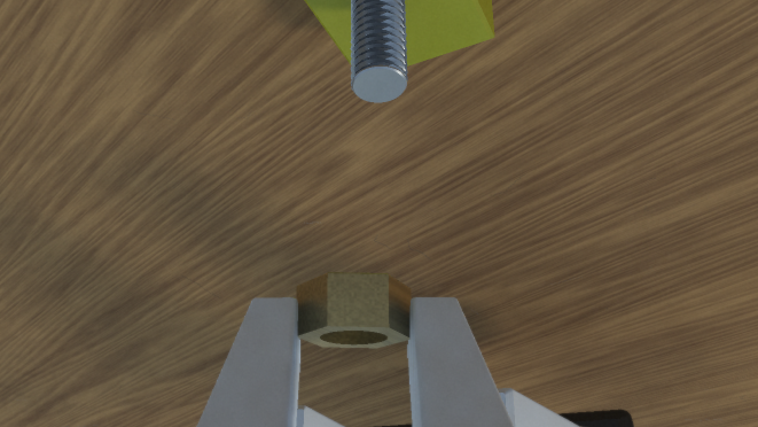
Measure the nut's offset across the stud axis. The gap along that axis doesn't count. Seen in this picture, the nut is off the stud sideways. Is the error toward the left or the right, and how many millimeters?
Toward the left, 4.5 mm

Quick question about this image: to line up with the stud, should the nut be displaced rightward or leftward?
It should be displaced rightward.

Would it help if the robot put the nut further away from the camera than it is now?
No

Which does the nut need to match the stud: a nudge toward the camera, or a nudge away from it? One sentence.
It needs a nudge toward the camera.

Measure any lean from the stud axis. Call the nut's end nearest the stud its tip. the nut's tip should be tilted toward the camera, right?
no

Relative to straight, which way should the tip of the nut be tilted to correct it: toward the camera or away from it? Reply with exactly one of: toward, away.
away
